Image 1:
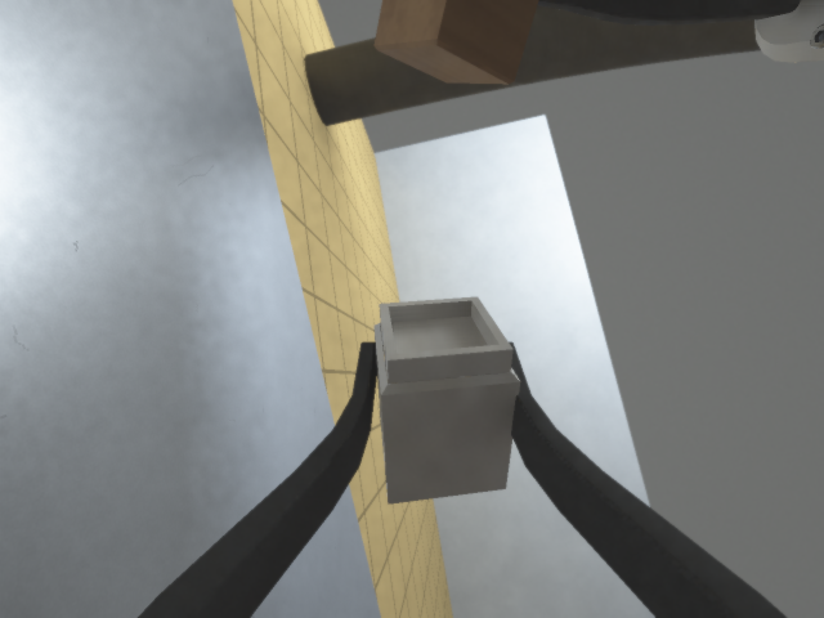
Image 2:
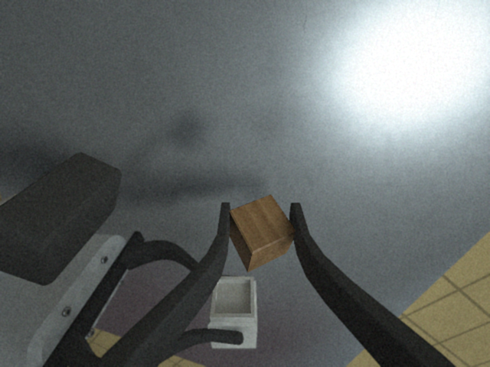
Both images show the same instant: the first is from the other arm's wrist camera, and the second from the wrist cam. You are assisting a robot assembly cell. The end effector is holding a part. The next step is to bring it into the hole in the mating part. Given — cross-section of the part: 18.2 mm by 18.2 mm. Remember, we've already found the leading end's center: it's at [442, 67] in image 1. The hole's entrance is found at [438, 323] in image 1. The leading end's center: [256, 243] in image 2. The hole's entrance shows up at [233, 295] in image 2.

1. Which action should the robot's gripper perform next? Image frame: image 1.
Swing the part's back end 14.6 deg left and 7.5 deg towards the camera, pivoting on its leading end. Twist it 27.9 deg clockwise, as seen from its back end. Move the part 11 mm towards the camera. Then push it straight in.

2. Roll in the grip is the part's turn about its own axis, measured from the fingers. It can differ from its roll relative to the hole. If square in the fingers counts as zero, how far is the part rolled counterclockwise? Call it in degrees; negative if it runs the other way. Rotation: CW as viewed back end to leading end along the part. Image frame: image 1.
+27.4
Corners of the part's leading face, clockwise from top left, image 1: [377, 50], [436, 45], [508, 84], [446, 82]
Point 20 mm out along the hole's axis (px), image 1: [440, 227]
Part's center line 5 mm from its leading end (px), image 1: [450, 34]
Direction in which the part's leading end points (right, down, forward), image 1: [-0.25, 0.91, 0.34]
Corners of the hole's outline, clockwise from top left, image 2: [217, 279], [250, 279], [250, 313], [213, 313]
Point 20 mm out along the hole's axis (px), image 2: [232, 274]
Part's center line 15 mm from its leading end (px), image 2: [260, 227]
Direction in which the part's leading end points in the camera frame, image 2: [-0.07, 0.62, 0.78]
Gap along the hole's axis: 46 mm
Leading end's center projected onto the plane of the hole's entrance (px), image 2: [253, 299]
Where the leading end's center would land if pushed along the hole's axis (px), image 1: [438, 299]
